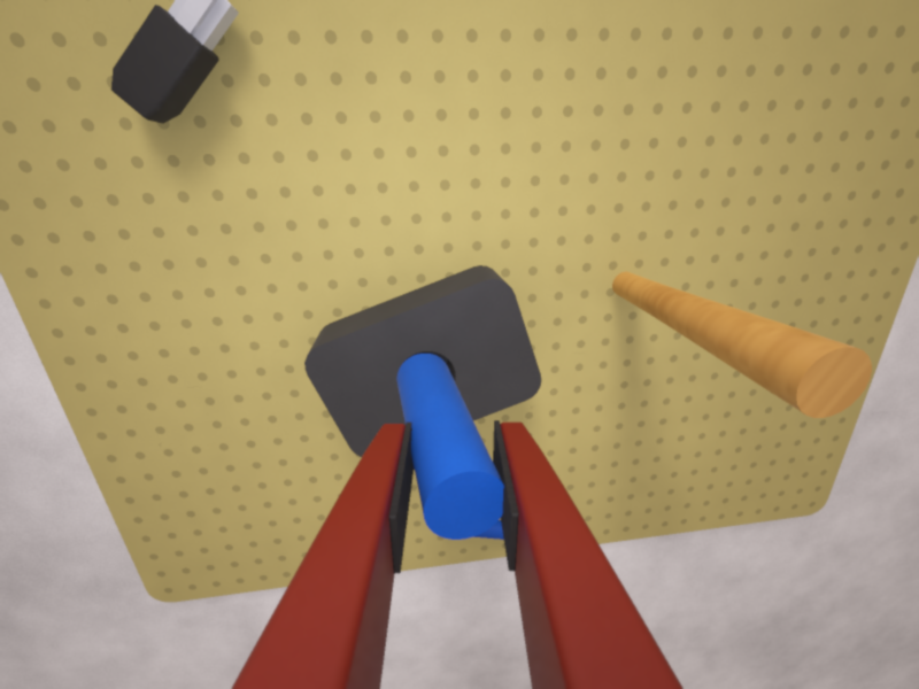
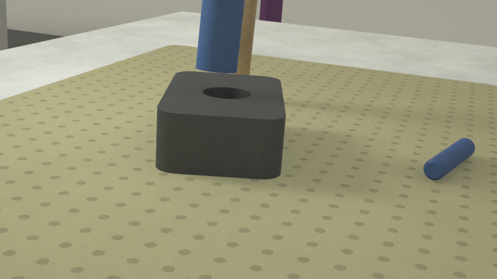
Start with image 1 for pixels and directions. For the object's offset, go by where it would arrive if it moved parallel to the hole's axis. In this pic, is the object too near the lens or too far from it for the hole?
Too near

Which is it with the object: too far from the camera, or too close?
Too close to the camera, 5.4 mm.

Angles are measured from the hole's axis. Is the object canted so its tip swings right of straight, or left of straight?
Left

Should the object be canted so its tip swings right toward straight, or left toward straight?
Right

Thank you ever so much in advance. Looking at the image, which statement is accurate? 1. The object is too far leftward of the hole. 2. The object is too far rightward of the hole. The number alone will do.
1

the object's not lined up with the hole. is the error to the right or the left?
to the left

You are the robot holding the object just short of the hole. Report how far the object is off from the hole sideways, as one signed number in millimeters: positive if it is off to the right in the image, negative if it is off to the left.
-1.3 mm
